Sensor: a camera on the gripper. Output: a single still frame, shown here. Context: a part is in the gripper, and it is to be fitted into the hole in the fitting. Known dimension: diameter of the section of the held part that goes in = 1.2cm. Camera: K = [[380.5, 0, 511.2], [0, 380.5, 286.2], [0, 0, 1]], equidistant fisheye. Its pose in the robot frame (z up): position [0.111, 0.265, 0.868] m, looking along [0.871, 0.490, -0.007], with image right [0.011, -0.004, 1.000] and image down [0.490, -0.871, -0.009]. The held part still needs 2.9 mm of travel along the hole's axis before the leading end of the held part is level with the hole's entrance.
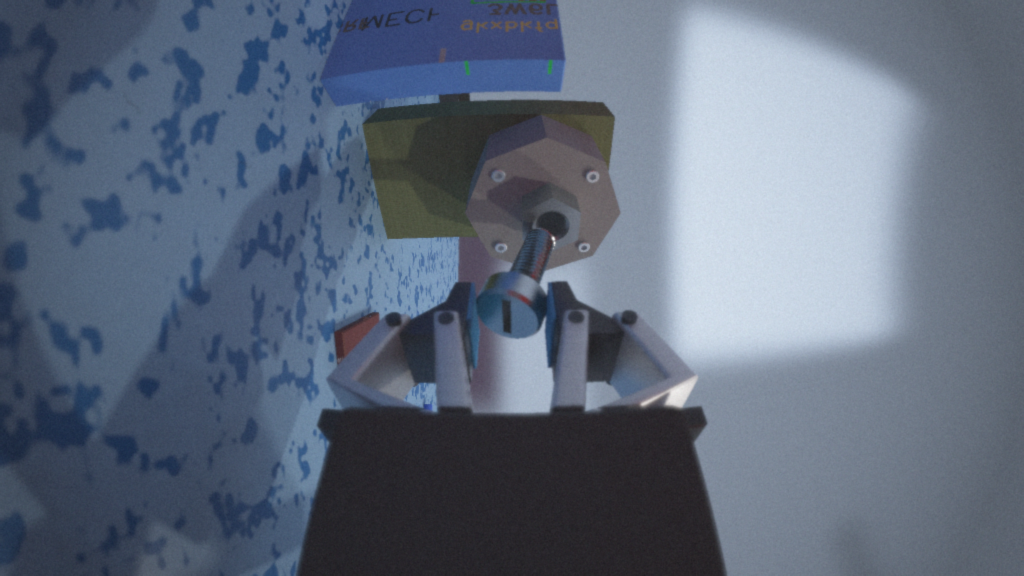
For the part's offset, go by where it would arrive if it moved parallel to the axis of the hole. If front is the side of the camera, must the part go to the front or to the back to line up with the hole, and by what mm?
To the front, 3.8 mm.
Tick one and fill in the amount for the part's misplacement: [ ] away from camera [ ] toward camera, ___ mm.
Away from camera, 3.8 mm
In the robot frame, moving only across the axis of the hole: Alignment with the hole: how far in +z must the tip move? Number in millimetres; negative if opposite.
+4.1
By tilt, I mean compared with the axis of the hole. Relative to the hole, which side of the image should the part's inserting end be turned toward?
Left
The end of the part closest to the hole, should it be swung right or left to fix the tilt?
It should be swung left.
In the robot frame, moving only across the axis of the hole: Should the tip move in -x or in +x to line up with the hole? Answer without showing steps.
-x
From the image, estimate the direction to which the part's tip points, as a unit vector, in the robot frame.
[0.28, 0.91, 0.31]
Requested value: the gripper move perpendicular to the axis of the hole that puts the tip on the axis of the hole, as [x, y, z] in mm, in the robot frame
[-4.2, 1.4, 4.1]
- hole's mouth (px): (551, 226)
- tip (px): (541, 239)
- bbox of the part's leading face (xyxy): [527, 227, 555, 251]
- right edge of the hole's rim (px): (566, 224)
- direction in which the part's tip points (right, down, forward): [0.31, -0.66, 0.69]
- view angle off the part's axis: 38°
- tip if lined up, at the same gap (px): (551, 230)
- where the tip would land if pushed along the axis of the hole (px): (540, 235)
